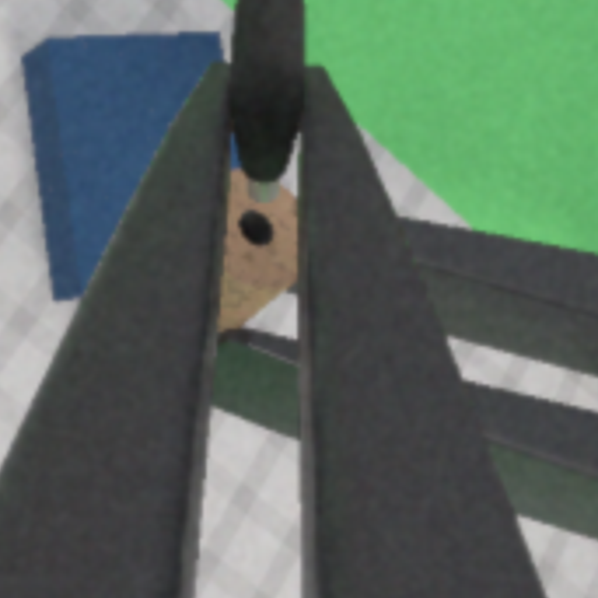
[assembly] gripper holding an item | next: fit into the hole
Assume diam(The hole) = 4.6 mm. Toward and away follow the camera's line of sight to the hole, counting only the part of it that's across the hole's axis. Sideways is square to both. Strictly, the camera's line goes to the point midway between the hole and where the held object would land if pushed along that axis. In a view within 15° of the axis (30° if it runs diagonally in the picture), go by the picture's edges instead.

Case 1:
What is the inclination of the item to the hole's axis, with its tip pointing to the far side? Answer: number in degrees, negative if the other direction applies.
16.0

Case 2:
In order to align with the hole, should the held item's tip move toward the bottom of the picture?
yes

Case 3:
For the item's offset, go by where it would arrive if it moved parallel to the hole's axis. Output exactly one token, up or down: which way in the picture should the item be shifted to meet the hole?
down

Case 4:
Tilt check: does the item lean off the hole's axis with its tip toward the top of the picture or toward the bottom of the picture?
down

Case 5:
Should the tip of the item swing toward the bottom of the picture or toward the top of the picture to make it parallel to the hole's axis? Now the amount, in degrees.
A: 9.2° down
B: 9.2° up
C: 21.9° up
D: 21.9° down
C

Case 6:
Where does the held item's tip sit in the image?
(263, 189)

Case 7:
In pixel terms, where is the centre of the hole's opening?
(256, 228)

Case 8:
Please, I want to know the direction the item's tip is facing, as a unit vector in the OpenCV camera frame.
[-0.04, 0.62, 0.78]

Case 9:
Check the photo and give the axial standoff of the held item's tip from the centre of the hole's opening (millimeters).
6

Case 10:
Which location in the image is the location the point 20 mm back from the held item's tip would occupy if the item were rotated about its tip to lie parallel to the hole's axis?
(348, 107)

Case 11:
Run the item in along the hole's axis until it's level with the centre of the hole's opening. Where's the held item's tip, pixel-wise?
(239, 212)
